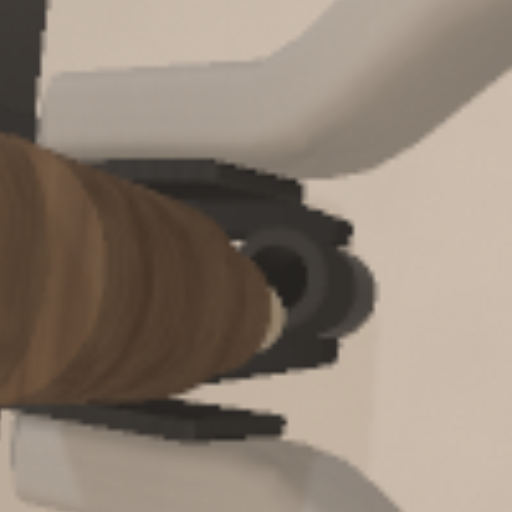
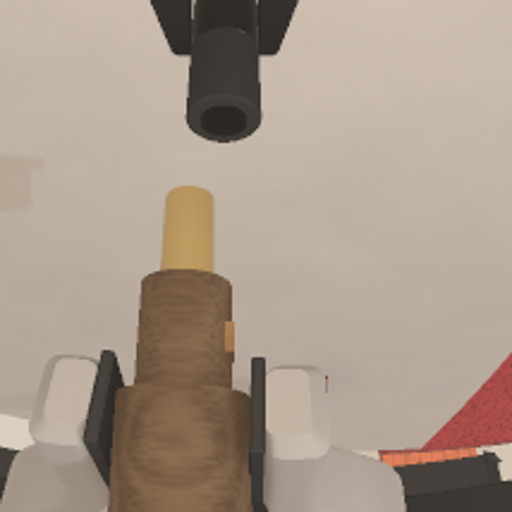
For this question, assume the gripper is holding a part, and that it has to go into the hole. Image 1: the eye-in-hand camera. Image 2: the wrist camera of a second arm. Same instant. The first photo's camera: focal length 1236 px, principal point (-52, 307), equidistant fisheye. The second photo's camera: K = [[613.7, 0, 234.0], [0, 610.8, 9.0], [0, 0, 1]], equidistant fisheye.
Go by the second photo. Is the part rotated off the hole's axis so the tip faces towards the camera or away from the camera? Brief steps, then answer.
If it were straight, the part would be seen about 58° from end-on
It's seen about 59° from end-on
Its back end leans 59 - 58 = 1° away from the camera, so its tip points towards the camera
So: towards

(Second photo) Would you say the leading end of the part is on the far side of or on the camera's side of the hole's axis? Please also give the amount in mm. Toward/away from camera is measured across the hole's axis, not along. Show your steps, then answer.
The second photo: tip at (189, 197), hole at (223, 121)
The first photo: tip at (251, 317), hole at (275, 278)
Let g be the gap along the axis, d the offset away from the second photo's camera, and s the offset to the right in the second photo
s ≈ -4.0 mm
In the second photo it looks 9.7 mm out along the axis: 0.77 g + 0.64 d + 0.02 s = 9.7
In the first photo it looks 1.2 mm out along the axis: 0.29 g - 0.95 d + 0.09 s = 1.2
Solving: g = 11.2 mm, d = 1.8 mm
So: 1.8 mm to the far side

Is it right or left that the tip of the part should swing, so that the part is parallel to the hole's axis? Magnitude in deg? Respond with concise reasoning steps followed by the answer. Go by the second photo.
Tip at (189, 197)
30 mm back along its center line: (181, 439)
If it were straight, that would be at (178, 437)
The difference has a component of 2.6 px right
At about 10.02 px/mm, that's 2.6 / 10.02 = 0.3 mm
Its back end leans asin(0.3 / 30) = 1° that way, so its tip points left
So: 1 degree right

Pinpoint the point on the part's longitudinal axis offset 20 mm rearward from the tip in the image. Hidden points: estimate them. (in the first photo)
(176, 303)

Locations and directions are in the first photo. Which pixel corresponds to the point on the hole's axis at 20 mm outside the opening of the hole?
(206, 260)

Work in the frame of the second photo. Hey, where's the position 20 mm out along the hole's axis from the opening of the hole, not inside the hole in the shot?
(221, 254)

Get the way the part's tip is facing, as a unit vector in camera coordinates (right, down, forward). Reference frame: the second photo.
[-0.01, -0.66, 0.75]

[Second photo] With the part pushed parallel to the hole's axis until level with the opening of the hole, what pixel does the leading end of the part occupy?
(193, 128)

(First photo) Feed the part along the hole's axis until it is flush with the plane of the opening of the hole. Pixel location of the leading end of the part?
(285, 322)
